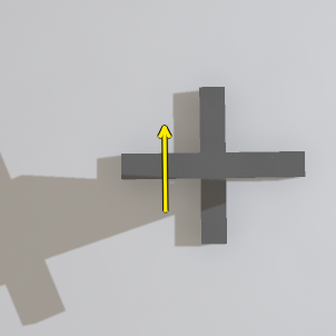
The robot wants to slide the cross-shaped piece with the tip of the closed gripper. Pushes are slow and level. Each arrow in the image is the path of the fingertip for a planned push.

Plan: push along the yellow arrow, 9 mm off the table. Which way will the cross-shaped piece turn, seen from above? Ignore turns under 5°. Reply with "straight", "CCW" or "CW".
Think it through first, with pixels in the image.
The push goes from (165, 210) to (164, 127).
In the image, it goes mostly up.
The center of mass is at (213, 165).
The push's line passes left of the center of mass.
Pushing up, left of the center of mass, turns it clockwise.
Answer: CW
